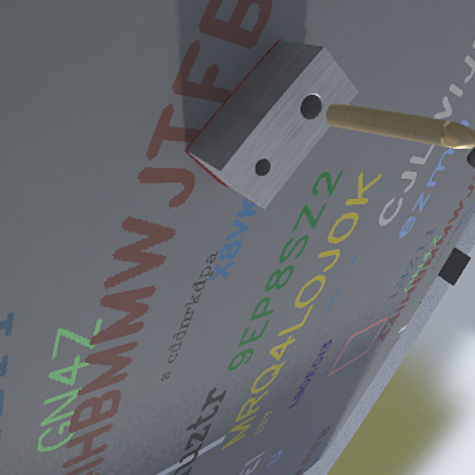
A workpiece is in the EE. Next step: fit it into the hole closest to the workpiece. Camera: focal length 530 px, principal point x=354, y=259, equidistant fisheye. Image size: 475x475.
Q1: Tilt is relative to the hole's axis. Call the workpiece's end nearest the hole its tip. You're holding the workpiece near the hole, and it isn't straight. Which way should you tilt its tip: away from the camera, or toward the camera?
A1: away

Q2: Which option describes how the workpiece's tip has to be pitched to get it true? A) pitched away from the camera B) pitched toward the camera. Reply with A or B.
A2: A

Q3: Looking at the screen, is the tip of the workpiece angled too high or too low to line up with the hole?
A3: Too low
